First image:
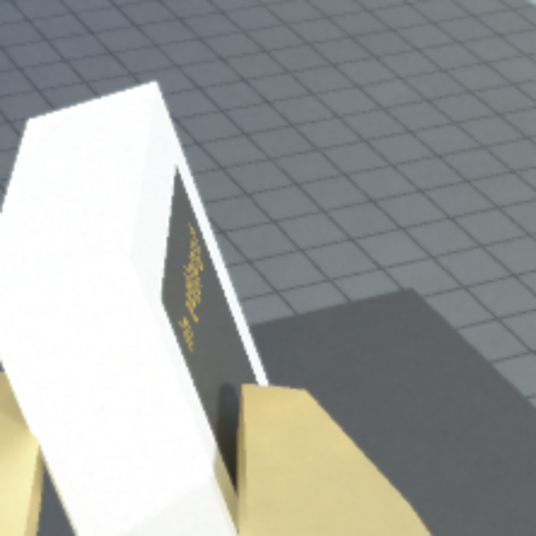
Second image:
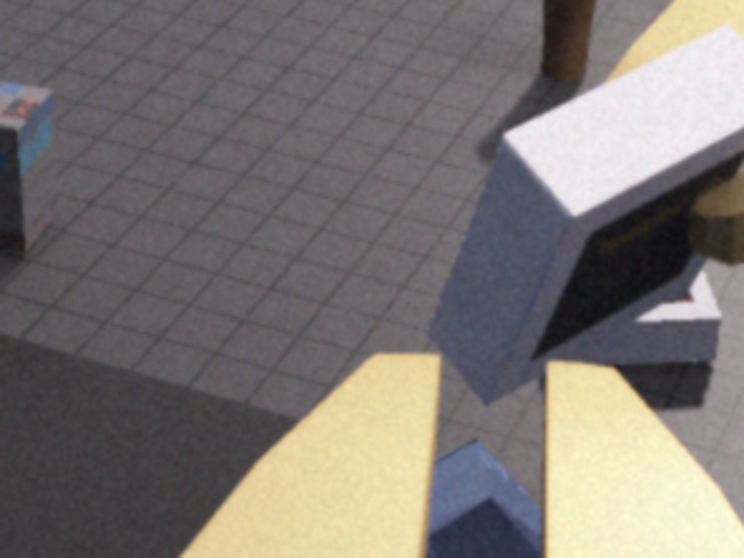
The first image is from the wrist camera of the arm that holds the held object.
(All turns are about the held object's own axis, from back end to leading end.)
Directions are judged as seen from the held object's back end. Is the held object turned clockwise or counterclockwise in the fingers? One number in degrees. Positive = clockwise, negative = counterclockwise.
-22

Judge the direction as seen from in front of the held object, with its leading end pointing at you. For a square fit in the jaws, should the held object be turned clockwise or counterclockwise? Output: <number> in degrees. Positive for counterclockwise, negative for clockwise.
22

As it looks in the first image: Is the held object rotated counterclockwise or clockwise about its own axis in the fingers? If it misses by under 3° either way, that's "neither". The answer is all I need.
Counterclockwise

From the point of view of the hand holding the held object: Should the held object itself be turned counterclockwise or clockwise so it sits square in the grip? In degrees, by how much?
Clockwise, 22°
